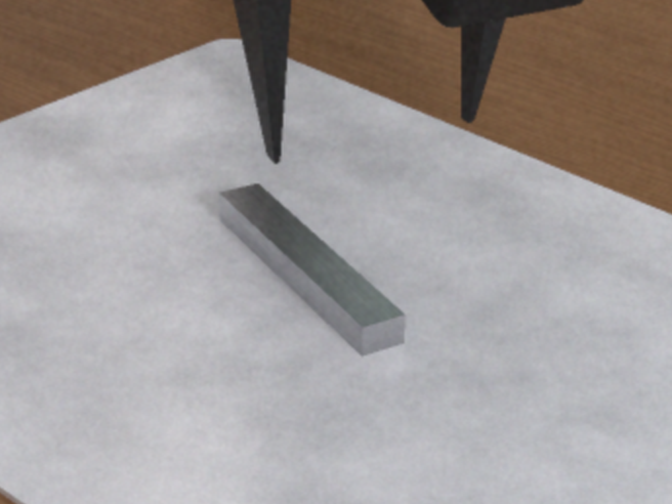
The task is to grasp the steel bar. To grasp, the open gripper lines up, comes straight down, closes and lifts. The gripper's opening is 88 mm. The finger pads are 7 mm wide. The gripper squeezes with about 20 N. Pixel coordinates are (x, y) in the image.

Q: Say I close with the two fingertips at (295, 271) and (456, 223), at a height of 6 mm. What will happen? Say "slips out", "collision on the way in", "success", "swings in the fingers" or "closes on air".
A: collision on the way in
